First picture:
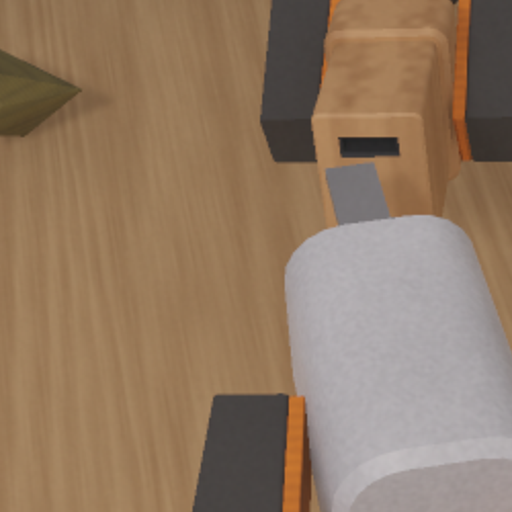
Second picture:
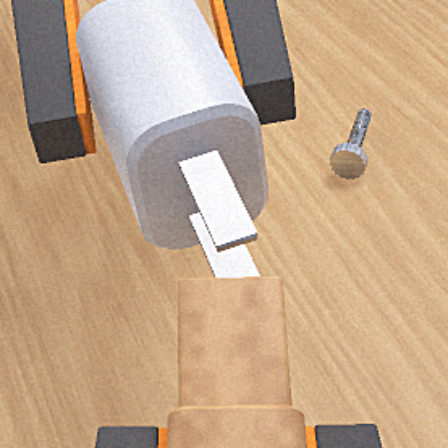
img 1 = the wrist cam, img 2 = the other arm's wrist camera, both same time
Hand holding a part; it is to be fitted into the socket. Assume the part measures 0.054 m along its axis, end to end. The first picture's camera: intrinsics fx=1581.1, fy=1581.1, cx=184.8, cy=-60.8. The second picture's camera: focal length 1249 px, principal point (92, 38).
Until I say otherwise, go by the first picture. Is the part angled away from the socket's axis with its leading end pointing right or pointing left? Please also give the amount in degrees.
Left, 19°
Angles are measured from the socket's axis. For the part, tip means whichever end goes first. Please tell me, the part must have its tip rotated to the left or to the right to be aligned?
To the right.
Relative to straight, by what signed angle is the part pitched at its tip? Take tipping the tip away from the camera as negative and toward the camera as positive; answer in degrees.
+2°
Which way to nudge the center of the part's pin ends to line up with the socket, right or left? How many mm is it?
Right, 2.3 mm
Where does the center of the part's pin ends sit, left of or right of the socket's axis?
Left
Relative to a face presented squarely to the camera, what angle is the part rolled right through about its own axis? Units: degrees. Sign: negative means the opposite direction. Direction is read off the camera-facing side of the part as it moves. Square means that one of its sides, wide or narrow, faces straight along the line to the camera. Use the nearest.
+9
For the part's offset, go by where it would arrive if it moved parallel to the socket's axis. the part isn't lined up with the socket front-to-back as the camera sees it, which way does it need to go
back, away from the camera
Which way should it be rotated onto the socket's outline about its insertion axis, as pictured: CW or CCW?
CCW
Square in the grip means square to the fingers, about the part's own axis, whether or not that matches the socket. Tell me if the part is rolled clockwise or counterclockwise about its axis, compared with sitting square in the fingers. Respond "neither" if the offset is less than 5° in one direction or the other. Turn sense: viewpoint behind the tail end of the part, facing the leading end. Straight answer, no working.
neither
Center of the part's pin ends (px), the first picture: (351, 206)
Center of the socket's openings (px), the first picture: (374, 187)
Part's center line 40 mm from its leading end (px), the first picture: (418, 447)
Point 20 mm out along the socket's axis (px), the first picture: (353, 280)
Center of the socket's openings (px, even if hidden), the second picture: (231, 317)
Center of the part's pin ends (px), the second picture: (242, 271)
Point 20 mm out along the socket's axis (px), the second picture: (226, 204)
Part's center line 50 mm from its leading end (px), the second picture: (147, 66)
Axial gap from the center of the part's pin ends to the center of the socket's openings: 6.7 mm
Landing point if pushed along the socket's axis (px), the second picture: (244, 311)
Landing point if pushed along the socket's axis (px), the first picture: (358, 177)
